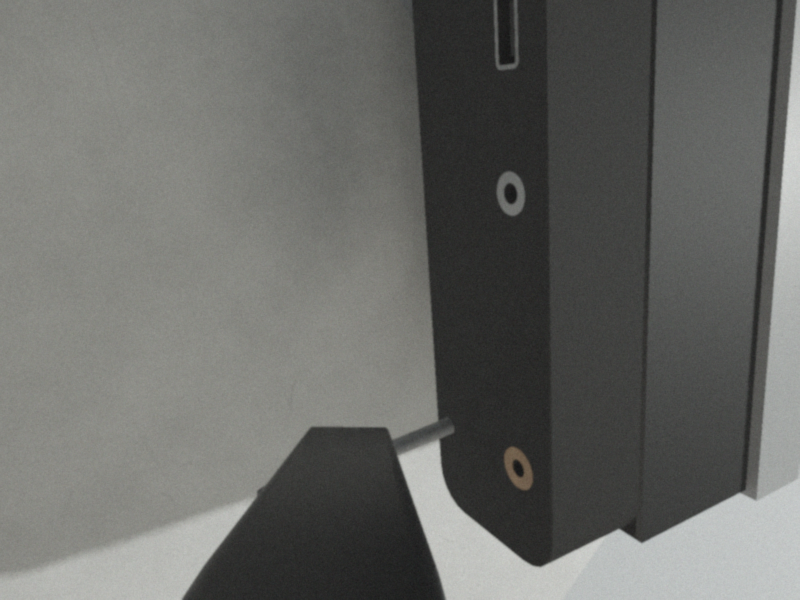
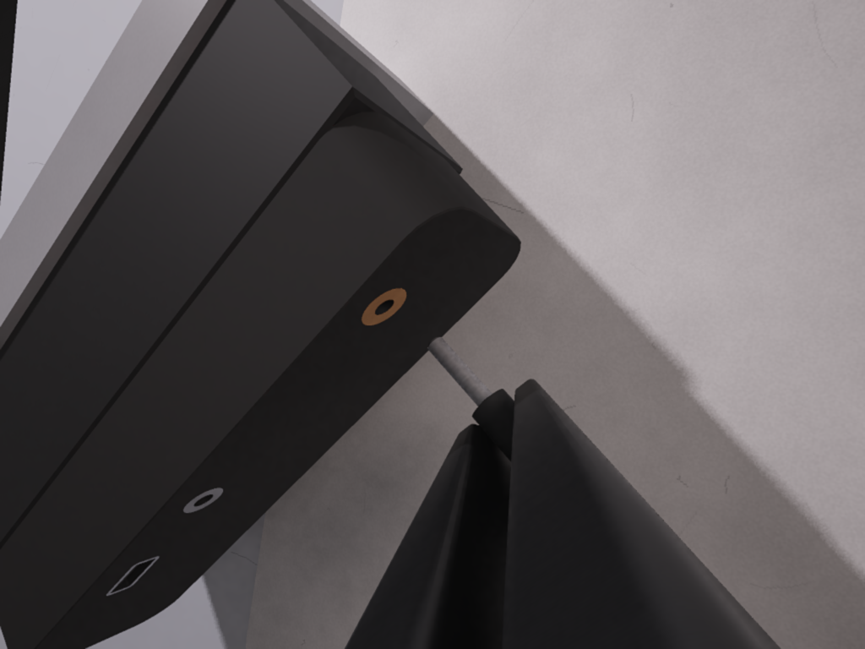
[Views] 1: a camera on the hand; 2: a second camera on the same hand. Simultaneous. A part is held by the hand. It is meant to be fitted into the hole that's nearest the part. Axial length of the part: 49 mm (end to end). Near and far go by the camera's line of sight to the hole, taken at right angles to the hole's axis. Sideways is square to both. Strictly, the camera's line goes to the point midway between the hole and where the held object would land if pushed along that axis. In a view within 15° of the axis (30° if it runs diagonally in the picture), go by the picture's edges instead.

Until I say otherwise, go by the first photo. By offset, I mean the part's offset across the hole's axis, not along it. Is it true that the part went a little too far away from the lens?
Yes
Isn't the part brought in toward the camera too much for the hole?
No
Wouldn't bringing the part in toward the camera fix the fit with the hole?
Yes
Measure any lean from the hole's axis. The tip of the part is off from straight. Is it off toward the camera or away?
toward
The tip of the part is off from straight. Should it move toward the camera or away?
away
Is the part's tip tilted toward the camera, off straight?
Yes.
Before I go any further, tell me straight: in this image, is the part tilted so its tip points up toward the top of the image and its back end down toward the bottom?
Yes
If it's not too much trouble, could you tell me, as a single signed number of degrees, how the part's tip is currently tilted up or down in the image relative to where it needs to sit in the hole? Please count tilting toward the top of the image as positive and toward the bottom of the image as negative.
+3°
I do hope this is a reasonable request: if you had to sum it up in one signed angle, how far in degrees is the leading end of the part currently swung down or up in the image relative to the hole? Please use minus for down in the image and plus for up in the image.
+3°
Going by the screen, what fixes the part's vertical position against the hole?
Bring it lower
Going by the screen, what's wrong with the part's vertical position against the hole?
It's high
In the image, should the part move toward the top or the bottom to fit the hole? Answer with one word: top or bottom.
bottom
